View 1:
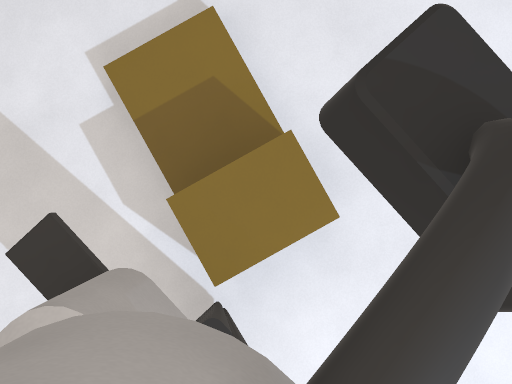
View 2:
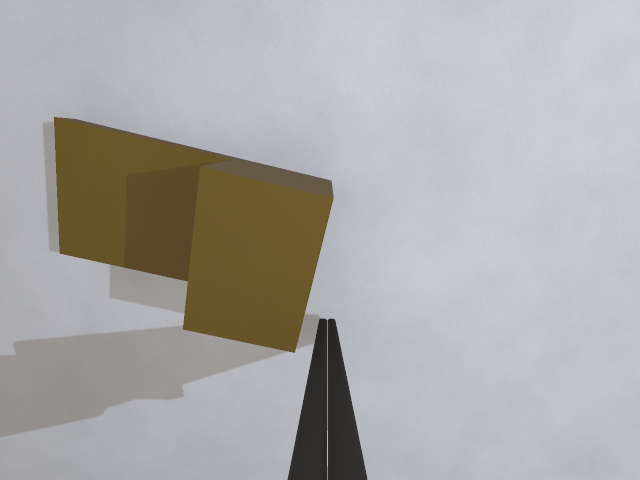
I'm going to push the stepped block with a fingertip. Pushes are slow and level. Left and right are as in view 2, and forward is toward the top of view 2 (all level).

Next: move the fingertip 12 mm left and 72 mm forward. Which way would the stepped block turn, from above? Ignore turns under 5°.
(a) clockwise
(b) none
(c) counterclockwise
c

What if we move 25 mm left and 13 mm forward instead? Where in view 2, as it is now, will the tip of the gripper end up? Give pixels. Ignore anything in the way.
(273, 307)

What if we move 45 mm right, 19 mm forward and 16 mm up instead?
(436, 315)

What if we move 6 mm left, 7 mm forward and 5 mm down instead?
(315, 313)

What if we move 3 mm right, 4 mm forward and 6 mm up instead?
(334, 332)

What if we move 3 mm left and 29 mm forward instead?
(321, 275)
